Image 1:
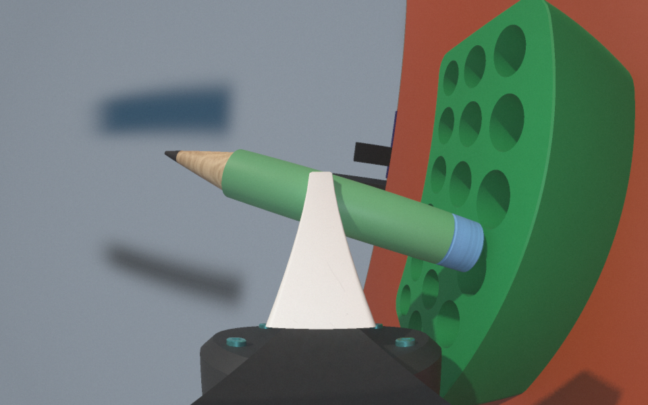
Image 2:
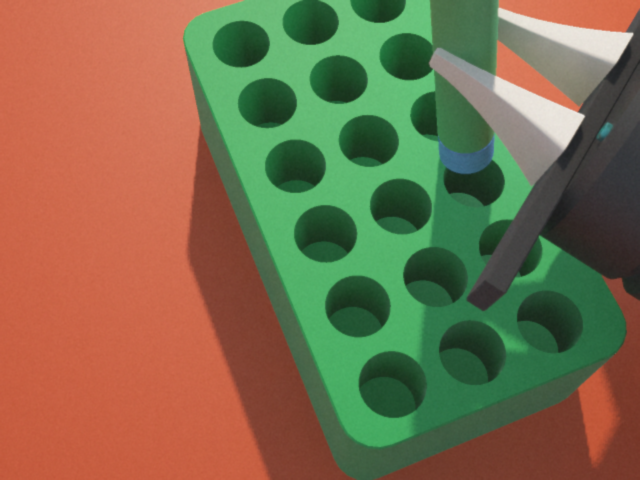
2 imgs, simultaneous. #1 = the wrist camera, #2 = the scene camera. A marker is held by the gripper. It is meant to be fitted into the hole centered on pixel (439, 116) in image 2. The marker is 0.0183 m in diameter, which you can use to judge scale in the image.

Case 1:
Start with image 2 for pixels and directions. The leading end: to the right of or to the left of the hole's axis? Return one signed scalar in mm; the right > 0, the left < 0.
12

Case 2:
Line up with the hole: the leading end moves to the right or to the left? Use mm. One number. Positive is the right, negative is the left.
-12

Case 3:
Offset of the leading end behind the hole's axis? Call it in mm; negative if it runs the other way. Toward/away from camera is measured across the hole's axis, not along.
-14

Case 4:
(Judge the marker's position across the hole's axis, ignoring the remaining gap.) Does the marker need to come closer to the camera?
No.

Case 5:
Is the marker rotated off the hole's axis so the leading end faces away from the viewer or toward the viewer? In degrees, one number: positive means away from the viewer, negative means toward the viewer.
-2

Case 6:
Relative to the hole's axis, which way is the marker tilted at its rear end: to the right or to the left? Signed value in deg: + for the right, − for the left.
-11
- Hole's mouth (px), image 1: (491, 199)
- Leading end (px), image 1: (471, 247)
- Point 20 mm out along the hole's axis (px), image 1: (443, 190)
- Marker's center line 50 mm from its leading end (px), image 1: (338, 205)
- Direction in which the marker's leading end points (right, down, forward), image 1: [0.95, 0.30, -0.12]
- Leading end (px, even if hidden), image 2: (466, 152)
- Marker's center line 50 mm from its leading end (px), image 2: (464, 53)
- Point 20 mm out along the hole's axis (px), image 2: (448, 83)
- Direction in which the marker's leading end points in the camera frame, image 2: [0.15, 0.49, 0.86]
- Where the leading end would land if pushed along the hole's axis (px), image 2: (464, 157)
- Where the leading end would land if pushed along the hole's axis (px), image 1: (478, 248)

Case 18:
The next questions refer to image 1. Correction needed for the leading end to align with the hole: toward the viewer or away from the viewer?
Toward

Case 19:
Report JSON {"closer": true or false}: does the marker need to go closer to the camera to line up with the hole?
{"closer": true}
